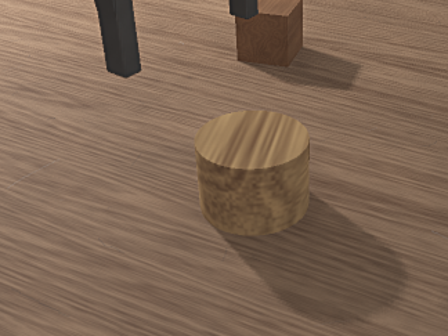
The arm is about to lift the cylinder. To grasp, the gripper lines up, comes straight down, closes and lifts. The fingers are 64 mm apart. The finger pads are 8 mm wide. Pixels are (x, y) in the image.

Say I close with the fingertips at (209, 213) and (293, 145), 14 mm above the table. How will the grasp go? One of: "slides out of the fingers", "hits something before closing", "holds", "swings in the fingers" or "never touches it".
holds
